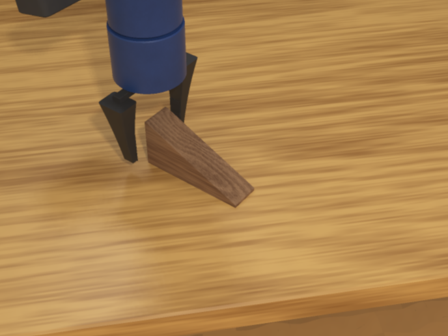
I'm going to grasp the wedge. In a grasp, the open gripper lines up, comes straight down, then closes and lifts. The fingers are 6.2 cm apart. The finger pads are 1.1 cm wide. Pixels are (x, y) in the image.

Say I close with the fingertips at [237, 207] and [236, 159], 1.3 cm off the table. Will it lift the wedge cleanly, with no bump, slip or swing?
No
